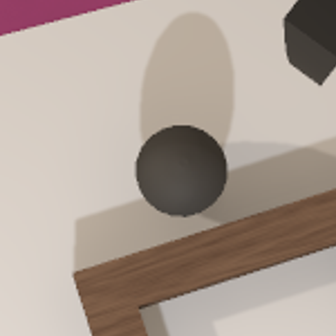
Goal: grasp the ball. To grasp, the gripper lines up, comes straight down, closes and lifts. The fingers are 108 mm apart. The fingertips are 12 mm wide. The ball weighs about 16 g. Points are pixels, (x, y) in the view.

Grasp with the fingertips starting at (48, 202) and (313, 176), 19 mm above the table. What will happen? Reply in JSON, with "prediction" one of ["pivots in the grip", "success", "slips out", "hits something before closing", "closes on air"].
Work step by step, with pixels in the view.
Way in: clear.
The fingers overlap it by 18 mm from their tips.
Width at the pads: 36 mm
Once gripped, the pads press on it about 10° from head-on.
Weight: about 16 g
Center of mass: (181, 170), 8 mm horizontally from the middle of where it's gripped
The pads can hold that.
Answer: {"prediction": "success"}
